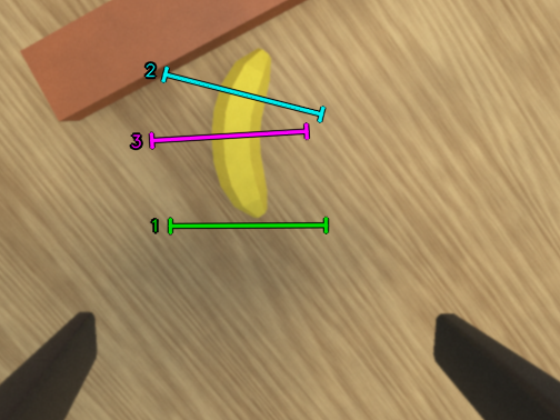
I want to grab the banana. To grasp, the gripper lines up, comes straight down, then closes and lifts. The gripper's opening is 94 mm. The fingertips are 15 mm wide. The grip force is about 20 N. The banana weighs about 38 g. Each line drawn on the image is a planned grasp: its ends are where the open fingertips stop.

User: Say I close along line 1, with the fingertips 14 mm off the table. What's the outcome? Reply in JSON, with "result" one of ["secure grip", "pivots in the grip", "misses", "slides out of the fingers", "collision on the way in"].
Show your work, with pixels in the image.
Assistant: Open fingertips: [170, 226] and [326, 225]
Way in: clear.
Between the pads: nothing. They close 1 mm to the side of it.
Answer: {"result": "misses"}
